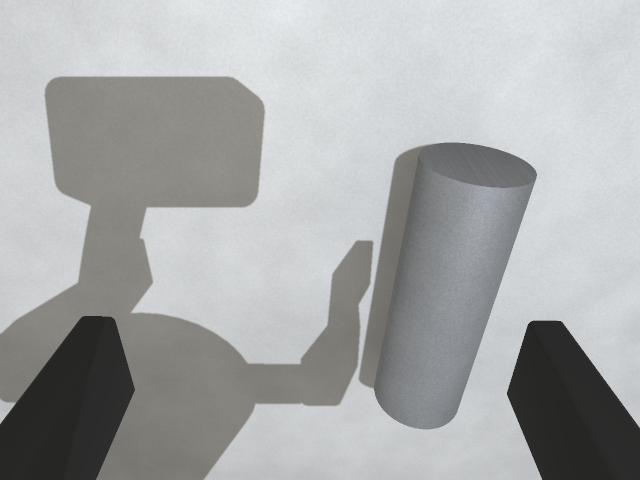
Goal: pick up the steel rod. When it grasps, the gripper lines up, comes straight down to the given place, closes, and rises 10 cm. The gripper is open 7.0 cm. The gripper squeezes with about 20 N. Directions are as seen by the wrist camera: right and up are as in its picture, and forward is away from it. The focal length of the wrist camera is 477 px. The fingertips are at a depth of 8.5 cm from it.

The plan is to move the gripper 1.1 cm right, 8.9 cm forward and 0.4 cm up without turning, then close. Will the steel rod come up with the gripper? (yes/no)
no

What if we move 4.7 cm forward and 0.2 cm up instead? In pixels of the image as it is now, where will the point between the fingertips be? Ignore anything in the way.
(320, 310)

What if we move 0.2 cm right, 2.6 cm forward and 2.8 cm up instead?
(329, 212)

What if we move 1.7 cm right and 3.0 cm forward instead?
(389, 327)
